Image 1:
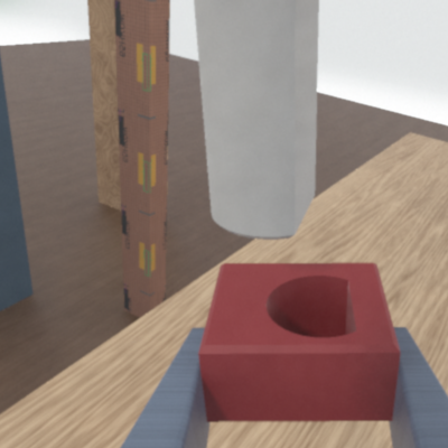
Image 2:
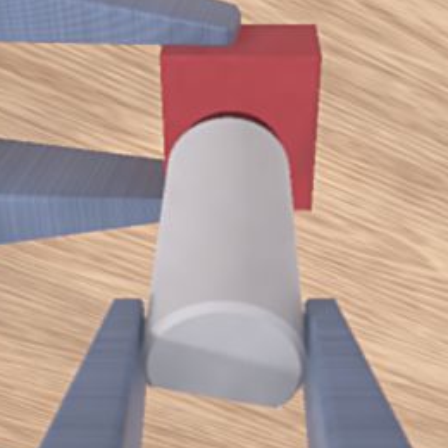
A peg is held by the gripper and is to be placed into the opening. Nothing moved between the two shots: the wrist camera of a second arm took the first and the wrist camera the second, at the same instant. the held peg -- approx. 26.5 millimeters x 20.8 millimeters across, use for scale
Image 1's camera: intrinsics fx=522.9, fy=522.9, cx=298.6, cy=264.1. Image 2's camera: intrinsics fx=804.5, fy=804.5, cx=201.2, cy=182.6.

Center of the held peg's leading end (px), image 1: [272, 215]
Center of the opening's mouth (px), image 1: [320, 303]
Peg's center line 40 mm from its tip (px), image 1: [268, 15]
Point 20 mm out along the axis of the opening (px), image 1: [322, 230]
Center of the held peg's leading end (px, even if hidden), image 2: [228, 168]
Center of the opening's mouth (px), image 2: [230, 158]
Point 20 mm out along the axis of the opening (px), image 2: [229, 201]
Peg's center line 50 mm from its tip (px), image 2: [224, 324]
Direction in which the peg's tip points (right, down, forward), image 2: [0.04, -0.54, 0.84]
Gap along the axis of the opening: 23.9 mm
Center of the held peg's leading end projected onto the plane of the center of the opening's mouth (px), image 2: [230, 118]
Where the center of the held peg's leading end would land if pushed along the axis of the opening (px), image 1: [275, 304]

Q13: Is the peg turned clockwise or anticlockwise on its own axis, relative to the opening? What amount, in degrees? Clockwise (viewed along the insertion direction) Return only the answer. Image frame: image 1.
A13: Clockwise, 12°

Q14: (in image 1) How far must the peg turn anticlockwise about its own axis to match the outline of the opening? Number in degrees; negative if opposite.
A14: 12

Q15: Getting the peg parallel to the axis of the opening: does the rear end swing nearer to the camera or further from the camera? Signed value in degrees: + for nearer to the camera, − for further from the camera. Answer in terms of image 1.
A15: 1

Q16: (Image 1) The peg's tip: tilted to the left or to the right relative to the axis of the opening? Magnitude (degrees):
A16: 0°

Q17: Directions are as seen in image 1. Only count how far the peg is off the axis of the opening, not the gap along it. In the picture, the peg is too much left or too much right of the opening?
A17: Too much left

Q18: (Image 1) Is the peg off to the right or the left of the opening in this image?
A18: The left
